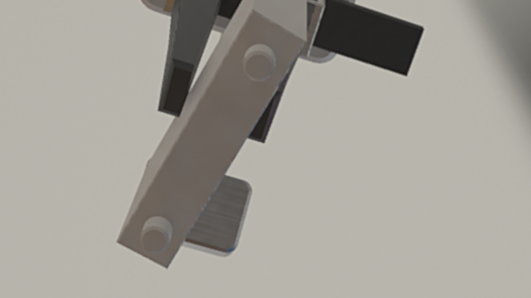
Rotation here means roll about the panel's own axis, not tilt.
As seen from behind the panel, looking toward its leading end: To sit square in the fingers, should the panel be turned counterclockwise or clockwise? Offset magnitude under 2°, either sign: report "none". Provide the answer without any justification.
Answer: clockwise
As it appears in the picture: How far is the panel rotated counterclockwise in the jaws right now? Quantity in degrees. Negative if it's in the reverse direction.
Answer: -13
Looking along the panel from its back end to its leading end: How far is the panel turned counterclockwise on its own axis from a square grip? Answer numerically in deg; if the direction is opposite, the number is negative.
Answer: 13
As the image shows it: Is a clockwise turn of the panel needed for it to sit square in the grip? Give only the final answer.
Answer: no
